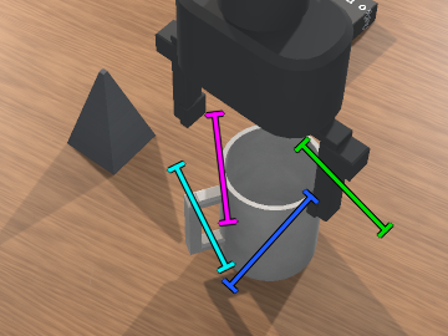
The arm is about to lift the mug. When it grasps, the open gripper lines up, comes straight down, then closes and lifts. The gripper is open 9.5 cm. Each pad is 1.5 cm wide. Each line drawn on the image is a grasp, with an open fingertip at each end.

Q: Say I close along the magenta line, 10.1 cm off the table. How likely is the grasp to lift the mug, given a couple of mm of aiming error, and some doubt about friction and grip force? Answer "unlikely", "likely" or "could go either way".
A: unlikely
